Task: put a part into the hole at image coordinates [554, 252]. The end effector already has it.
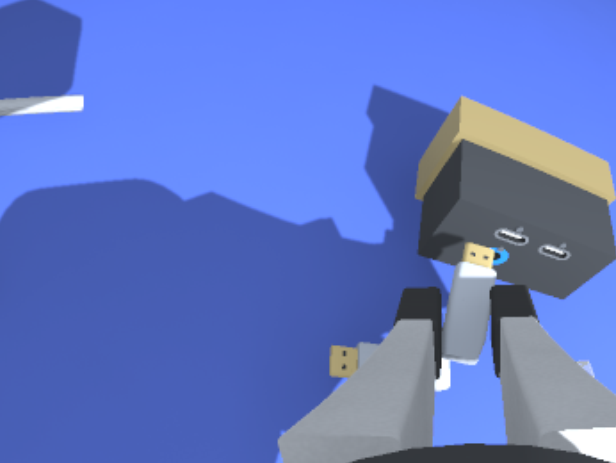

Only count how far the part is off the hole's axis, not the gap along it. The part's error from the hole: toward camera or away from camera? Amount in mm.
Toward camera, 13.3 mm.
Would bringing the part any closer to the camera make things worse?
Yes
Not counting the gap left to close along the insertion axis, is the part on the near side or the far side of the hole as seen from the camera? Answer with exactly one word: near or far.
near
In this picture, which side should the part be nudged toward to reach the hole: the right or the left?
It should be nudged toward the right.
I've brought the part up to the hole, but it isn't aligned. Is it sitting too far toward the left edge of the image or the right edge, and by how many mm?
The left edge, 21.2 mm
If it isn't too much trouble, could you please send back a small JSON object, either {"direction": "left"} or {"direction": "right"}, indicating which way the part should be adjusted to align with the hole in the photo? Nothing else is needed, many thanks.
{"direction": "right"}
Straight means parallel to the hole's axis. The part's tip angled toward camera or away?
toward
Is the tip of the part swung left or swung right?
It's swung right.
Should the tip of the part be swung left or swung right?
It should be swung left.
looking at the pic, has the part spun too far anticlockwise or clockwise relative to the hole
anticlockwise
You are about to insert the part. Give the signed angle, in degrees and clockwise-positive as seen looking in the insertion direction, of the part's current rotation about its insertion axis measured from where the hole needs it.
-12.2°
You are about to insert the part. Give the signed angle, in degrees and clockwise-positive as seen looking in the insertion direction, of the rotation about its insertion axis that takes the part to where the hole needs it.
+12.2°
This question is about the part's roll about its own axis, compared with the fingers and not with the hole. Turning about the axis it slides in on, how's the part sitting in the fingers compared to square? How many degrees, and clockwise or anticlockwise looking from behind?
14.8 degrees clockwise
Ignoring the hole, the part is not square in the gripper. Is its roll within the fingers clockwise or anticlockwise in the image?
Clockwise
